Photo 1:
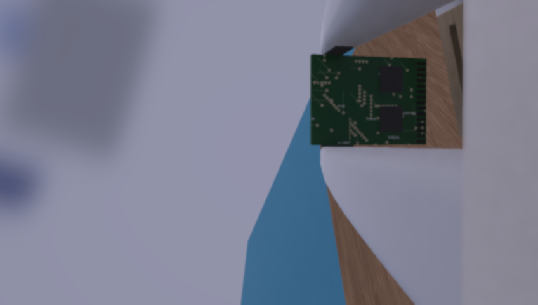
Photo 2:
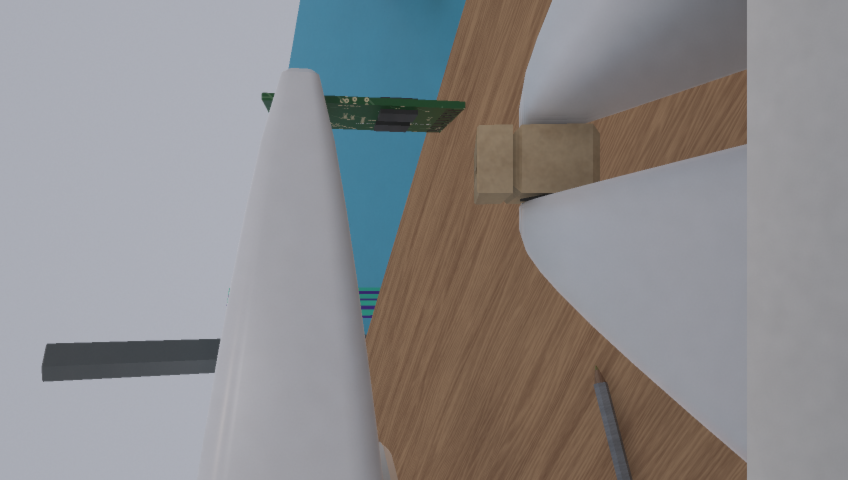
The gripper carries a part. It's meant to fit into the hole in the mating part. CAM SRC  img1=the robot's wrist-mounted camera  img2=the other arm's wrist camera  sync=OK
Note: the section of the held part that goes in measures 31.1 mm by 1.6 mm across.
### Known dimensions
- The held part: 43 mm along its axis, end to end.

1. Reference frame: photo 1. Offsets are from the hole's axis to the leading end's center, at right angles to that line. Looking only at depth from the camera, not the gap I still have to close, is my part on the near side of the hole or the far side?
It's on the far side.
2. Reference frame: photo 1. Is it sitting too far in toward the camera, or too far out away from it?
Too far out away from it
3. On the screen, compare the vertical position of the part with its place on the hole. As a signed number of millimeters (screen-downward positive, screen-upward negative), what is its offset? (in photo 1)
+6.7 mm
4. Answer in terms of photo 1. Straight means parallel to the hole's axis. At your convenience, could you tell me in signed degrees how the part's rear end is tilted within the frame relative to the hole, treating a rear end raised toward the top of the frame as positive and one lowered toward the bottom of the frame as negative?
+12°
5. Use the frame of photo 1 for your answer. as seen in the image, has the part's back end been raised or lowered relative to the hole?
it's been raised.
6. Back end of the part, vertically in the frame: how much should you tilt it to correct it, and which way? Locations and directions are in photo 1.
12°, down
